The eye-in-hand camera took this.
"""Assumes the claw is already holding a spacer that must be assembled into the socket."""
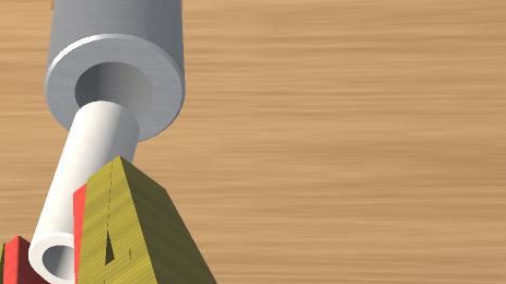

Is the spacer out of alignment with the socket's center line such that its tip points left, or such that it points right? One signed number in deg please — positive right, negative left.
+9

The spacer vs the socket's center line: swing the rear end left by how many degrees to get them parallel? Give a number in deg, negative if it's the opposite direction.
-9

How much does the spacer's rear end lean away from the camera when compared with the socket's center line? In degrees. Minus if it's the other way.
-1

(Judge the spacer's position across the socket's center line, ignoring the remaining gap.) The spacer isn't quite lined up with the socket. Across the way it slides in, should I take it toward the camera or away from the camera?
away

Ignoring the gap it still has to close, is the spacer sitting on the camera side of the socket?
Yes

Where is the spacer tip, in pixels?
x=106, y=128

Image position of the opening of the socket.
x=114, y=93

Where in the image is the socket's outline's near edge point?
x=115, y=61

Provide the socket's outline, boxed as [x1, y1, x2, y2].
[74, 61, 153, 124]

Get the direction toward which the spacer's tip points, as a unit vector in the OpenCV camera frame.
[0.26, -0.56, 0.79]

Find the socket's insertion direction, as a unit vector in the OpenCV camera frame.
[0.11, -0.58, 0.81]

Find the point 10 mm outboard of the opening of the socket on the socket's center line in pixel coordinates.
x=111, y=146

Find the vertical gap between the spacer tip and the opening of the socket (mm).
10.2 mm

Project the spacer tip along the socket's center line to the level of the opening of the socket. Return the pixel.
x=109, y=74

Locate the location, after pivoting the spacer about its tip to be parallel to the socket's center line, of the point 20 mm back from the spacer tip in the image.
x=100, y=257

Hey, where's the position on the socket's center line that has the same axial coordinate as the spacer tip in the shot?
x=111, y=148
